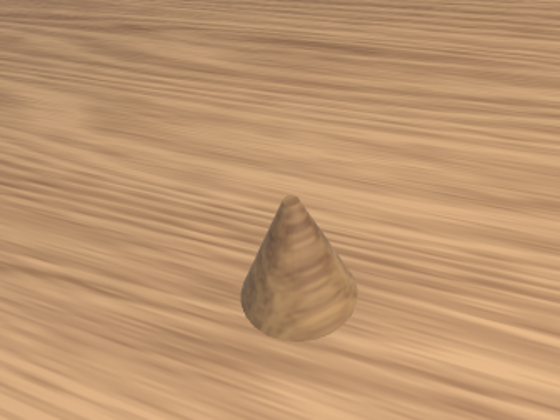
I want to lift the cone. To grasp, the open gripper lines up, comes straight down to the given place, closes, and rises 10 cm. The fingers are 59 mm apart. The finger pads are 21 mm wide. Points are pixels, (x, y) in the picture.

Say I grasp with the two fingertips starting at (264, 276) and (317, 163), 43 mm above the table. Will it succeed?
Yes.
